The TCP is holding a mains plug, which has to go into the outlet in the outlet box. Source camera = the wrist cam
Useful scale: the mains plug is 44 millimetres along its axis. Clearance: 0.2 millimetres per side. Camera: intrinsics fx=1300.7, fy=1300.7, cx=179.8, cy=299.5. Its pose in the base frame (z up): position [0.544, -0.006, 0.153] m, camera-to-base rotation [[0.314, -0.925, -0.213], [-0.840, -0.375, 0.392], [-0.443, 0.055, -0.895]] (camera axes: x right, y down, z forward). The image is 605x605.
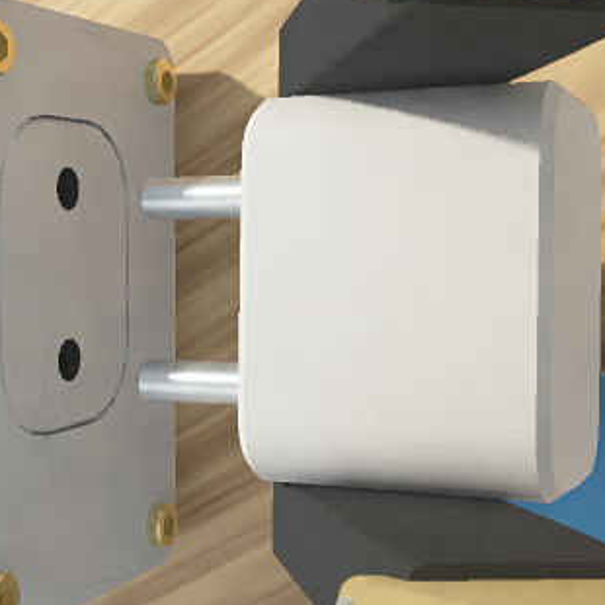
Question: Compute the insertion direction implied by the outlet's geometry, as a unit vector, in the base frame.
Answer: [-0.35, 0.94, 0.00]
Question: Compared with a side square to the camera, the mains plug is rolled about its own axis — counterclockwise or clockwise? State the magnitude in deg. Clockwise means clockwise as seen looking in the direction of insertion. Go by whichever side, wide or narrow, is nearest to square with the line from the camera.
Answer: clockwise, 1 degree
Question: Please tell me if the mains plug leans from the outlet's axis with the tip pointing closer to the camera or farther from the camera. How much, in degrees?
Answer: farther, 1 degree
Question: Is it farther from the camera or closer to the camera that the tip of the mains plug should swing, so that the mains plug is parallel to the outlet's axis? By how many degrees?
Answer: closer, 1 degree
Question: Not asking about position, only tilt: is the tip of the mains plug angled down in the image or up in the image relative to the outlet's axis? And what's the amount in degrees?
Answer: down, 1 degree
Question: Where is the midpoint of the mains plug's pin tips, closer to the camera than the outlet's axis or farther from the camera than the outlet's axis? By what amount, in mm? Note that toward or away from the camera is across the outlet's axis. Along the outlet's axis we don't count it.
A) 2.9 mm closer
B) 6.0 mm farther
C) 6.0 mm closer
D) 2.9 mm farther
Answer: A
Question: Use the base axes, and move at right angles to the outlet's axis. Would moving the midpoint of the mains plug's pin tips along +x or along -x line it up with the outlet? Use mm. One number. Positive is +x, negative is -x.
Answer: +1.2
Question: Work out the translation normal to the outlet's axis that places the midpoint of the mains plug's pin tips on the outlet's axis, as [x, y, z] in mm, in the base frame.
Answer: [1.2, 0.4, -3.0]
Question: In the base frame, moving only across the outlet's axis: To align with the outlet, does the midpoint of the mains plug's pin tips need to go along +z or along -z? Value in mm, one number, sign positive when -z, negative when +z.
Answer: +3.0
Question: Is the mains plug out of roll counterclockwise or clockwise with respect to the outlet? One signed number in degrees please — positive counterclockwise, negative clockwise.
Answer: -4
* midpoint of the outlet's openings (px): [68, 274]
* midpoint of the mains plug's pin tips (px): [145, 289]
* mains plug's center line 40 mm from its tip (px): [531, 292]
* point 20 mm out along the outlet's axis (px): [233, 277]
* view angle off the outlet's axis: 59 degrees
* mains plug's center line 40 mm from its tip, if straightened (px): [532, 298]
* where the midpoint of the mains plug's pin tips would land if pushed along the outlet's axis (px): [54, 287]
